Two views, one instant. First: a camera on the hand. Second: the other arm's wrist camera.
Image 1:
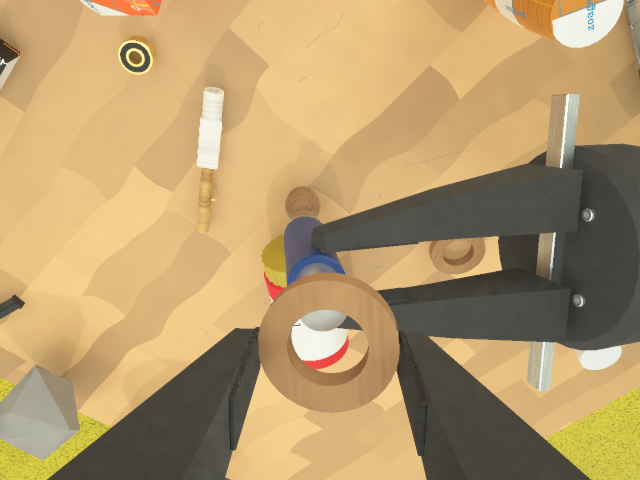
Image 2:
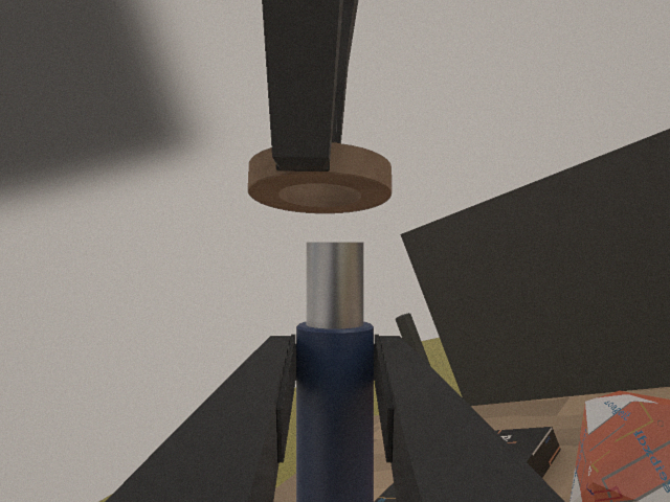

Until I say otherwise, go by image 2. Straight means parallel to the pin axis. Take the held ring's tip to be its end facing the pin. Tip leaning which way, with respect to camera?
Toward the camera.
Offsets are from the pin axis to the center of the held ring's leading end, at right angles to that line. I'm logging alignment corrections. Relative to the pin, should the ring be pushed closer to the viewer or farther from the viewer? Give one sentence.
It should be pushed farther from the viewer.
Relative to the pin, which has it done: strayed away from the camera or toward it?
toward
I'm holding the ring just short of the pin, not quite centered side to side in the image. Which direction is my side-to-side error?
Leftward.
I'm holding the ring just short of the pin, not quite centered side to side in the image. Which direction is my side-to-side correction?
Rightward.
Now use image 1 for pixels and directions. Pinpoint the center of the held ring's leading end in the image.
[330, 337]
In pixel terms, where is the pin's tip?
[323, 307]
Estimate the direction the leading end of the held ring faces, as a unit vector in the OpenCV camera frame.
[0.11, -0.22, 0.97]
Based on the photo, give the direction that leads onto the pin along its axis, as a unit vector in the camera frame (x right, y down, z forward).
[-0.09, -0.24, 0.97]
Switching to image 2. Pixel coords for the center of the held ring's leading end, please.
[319, 196]
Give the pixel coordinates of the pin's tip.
[335, 242]
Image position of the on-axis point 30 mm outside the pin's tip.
[335, 126]
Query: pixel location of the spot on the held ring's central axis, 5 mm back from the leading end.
[320, 177]
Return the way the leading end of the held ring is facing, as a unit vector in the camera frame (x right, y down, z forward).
[-0.01, 0.98, -0.18]
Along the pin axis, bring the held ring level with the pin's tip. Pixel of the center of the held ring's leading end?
[319, 242]
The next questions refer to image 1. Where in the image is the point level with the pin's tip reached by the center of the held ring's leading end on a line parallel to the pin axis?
[325, 320]
